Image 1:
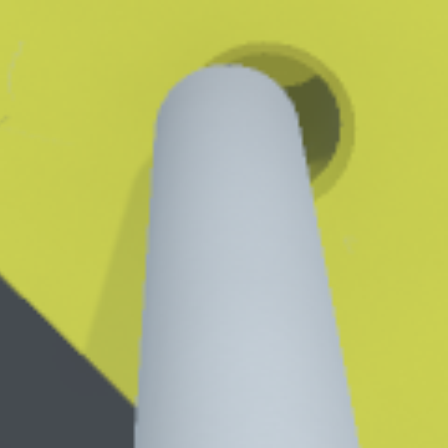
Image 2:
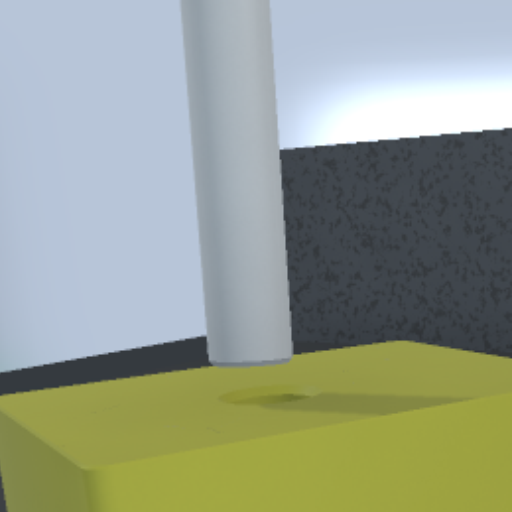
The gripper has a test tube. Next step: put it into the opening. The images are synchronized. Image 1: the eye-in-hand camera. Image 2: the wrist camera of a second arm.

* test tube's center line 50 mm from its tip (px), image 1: (238, 313)
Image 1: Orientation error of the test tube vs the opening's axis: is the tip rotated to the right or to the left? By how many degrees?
left, 4°
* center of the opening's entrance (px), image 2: (270, 394)
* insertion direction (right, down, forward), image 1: [0.00, -0.40, 0.92]
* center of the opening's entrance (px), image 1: (266, 129)
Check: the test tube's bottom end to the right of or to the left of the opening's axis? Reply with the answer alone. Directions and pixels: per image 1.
left
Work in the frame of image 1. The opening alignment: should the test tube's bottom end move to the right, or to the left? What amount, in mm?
right, 4 mm
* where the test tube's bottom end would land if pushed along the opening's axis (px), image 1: (230, 115)
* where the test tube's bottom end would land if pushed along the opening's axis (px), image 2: (255, 398)
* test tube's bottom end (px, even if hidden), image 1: (227, 132)
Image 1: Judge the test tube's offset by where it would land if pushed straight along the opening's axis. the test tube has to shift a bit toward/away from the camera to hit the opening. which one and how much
away, 1 mm
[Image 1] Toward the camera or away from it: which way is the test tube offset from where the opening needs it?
Toward
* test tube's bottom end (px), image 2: (251, 363)
